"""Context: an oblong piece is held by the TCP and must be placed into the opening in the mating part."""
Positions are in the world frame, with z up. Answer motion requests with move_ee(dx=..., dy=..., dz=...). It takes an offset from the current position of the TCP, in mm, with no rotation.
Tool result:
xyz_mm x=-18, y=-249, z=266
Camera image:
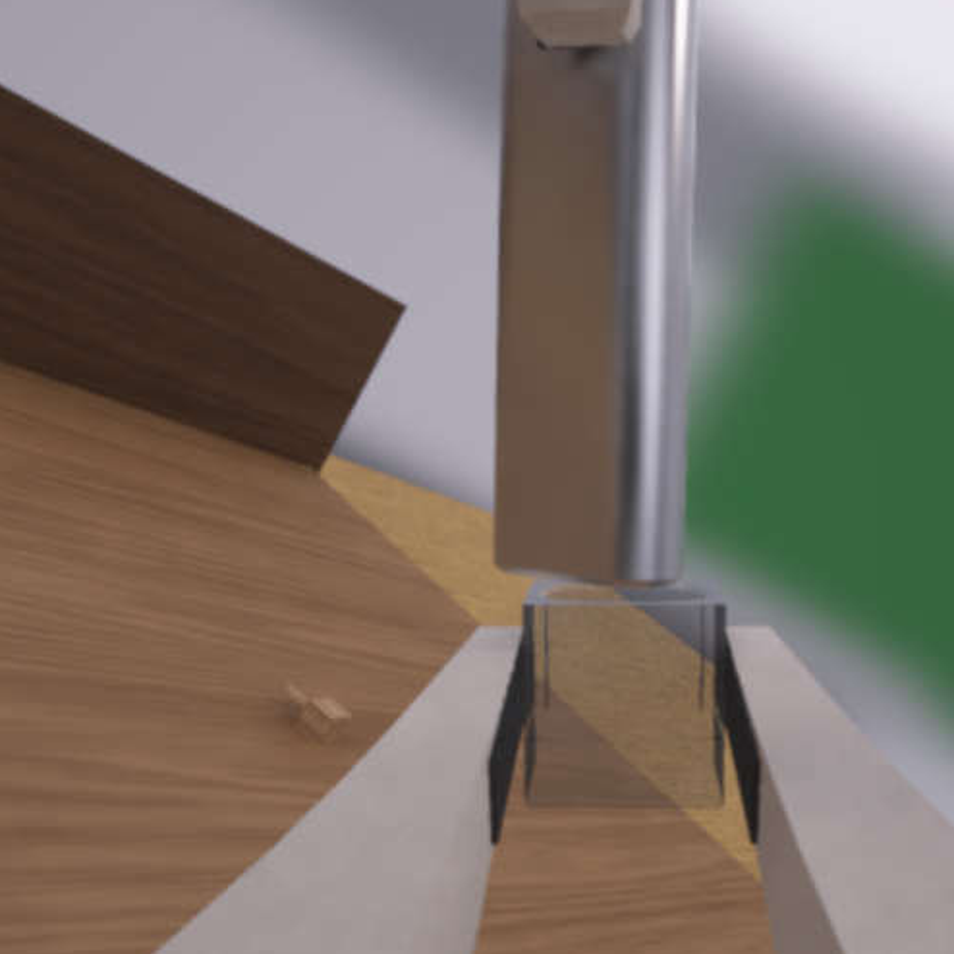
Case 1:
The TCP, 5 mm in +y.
move_ee(dx=0, dy=5, dz=0)
